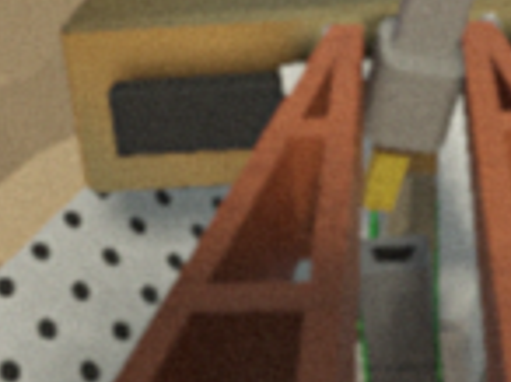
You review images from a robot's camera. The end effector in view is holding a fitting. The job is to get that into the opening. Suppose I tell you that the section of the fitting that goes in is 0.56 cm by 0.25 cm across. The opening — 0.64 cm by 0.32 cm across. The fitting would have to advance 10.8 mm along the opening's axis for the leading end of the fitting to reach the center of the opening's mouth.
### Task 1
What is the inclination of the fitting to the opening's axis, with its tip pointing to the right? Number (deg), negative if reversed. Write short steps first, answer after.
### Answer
Tip at [377, 203]
30 mm back along its center line: [428, 34]
If it were straight, that would be at [356, 13]
The difference has a component of 68.0 px to the right
At about 7.5 px/mm, that's 68.0 / 7.5 = 9.1 mm
Its rear end leans asin(9.1 / 30) = 18° that way, so its tip points to the left
Final answer: -18
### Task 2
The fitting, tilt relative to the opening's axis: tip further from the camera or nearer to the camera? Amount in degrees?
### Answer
Further, 9°
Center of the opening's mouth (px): [393, 253]
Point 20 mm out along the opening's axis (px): [380, 135]
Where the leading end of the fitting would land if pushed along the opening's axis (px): [384, 267]
